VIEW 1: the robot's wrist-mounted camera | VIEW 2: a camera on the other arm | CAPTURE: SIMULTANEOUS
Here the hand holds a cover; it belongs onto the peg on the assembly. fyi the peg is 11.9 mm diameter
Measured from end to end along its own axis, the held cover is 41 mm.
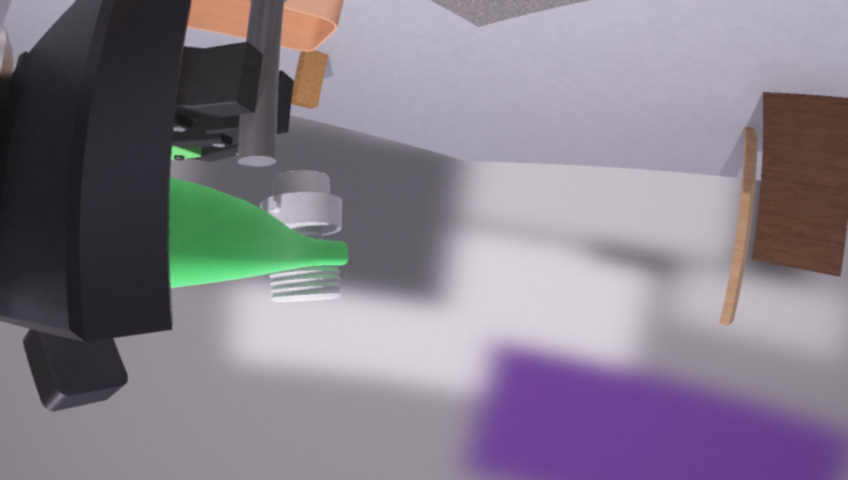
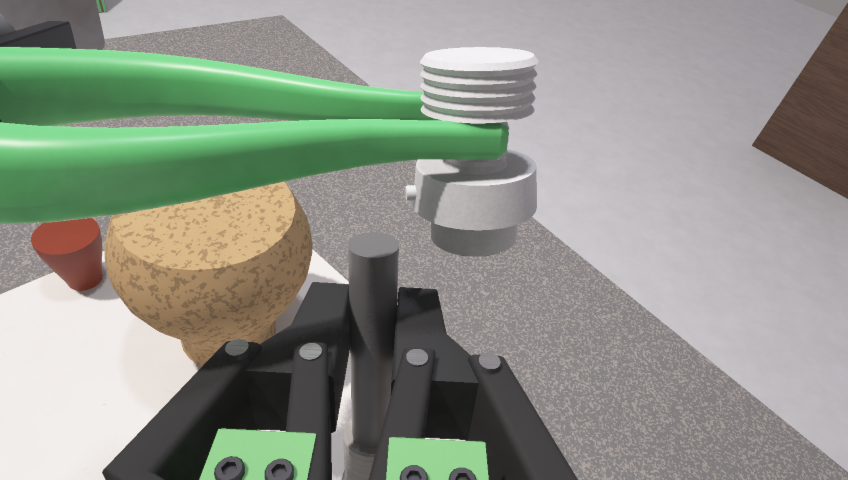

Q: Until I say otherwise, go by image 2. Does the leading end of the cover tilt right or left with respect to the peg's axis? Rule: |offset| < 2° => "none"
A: right
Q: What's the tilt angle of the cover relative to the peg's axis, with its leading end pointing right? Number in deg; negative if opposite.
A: 4
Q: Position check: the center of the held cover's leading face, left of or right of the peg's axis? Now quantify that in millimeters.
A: 23 mm right
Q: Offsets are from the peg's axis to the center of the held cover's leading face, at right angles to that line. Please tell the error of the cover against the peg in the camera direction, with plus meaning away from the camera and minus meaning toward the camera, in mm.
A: +4 mm
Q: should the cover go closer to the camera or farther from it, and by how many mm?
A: closer to the camera, 4 mm
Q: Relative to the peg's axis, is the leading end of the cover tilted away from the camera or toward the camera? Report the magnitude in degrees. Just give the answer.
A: 2° toward
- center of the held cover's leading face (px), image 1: (300, 179)
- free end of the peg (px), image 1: (257, 161)
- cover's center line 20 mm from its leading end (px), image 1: (302, 236)
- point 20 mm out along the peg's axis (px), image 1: (257, 227)
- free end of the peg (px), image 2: (373, 244)
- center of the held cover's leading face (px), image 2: (473, 236)
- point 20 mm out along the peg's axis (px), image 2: (374, 163)
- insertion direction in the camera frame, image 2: [-0.05, 0.87, 0.49]
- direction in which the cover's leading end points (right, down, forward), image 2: [0.02, 0.89, 0.46]
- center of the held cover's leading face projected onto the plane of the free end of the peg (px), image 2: (472, 242)
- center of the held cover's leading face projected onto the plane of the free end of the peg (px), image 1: (300, 175)
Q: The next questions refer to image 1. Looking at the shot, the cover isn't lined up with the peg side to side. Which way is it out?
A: Right
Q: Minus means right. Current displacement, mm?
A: -14 mm
